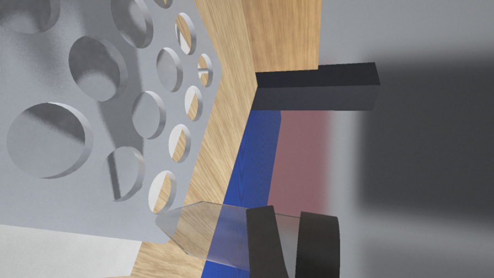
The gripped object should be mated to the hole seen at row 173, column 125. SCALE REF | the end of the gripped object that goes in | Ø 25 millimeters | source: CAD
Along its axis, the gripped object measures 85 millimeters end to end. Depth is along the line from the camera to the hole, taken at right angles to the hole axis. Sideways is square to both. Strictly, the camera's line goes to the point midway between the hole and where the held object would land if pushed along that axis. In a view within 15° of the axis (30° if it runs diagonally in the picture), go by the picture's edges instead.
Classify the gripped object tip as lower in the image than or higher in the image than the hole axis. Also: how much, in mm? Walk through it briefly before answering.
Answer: Leading end at [159, 219], hole at [125, 173]
Gap along the axis ≈ 10.5 mm
Pushed straight in, it lands at [142, 216]
Its miss has a component of 40.3 px down in the image
Scale that way ≈ 2.11 px/mm
Offset = 40.3 / 2.11 = 19.1 mm
=> Lower, 19.1 mm
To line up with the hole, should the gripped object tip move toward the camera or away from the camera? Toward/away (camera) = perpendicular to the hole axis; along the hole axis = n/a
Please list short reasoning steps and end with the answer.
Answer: Leading end at [159, 219], hole at [125, 173]
Gap along the axis ≈ 10.5 mm
Pushed straight in, it lands at [142, 216]
Its miss has a component of 29.2 px away from the camera
Scale that way ≈ 1.45 px/mm
Offset = 29.2 / 1.45 = 20.1 mm
=> Toward
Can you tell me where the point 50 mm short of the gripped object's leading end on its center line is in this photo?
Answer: [251, 238]
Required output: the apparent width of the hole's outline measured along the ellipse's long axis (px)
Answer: 57 px
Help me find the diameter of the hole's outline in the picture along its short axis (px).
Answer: 43 px
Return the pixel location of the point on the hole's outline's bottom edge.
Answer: [116, 201]
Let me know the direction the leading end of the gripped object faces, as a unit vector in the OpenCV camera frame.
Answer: [-0.95, -0.06, 0.30]
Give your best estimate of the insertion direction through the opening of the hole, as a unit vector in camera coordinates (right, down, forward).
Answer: [-0.96, -0.04, 0.28]
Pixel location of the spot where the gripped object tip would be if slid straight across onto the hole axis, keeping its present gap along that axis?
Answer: [143, 175]
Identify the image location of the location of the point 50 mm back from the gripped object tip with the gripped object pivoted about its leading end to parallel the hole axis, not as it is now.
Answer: [252, 235]
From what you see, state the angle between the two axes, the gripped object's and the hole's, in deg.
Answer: 1°
